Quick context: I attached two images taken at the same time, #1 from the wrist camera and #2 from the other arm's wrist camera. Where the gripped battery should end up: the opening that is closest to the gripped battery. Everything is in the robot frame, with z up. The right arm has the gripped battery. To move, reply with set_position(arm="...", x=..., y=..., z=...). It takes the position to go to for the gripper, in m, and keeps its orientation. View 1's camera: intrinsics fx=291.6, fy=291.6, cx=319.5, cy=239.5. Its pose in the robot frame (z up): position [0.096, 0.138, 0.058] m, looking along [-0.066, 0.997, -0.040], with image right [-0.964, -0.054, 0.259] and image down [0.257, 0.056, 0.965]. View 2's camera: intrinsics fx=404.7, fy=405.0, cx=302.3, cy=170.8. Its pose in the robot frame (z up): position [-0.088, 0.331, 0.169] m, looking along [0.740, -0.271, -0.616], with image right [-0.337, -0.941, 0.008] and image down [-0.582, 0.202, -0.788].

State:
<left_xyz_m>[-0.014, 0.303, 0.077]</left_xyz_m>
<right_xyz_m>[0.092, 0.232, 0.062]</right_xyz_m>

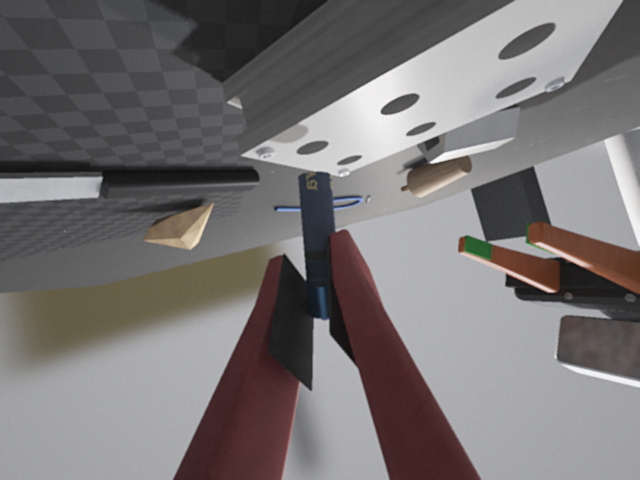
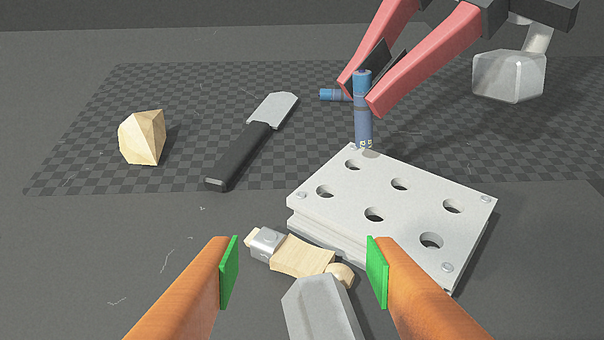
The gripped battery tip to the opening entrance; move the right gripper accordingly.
set_position(arm="right", x=0.090, y=0.239, z=0.051)
